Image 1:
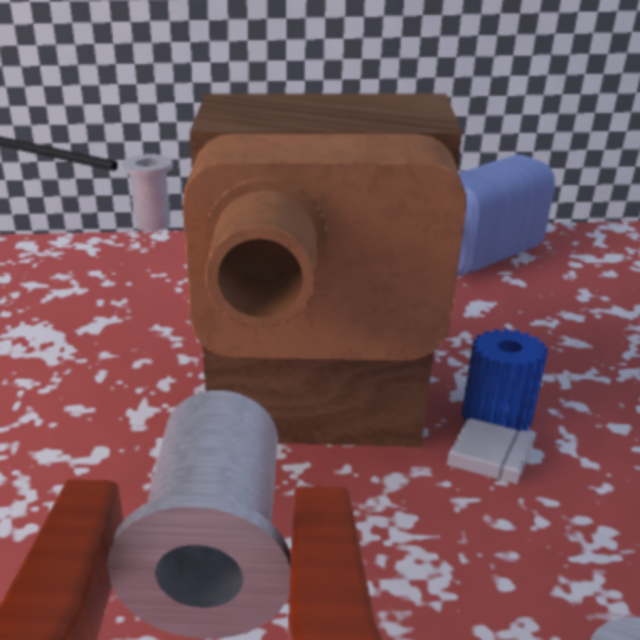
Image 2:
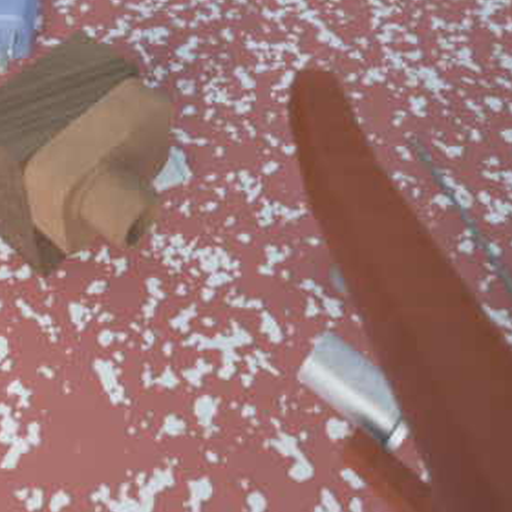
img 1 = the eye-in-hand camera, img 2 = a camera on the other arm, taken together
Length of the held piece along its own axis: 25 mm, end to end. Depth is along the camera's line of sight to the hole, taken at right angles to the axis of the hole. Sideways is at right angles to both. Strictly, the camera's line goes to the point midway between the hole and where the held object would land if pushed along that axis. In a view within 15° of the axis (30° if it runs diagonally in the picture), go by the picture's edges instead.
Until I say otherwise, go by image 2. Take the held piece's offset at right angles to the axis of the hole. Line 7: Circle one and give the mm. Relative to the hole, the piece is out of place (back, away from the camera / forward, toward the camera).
Forward, toward the camera, 6 mm
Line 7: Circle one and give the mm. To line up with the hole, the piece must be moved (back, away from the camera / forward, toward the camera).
Back, away from the camera, 6 mm
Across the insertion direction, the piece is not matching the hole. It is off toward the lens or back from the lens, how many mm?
Toward the lens, 6 mm.
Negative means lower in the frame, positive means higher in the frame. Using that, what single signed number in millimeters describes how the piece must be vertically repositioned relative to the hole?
-1 mm
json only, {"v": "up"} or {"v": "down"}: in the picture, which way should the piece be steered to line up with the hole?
{"v": "down"}
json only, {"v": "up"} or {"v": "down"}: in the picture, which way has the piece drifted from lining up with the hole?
{"v": "up"}
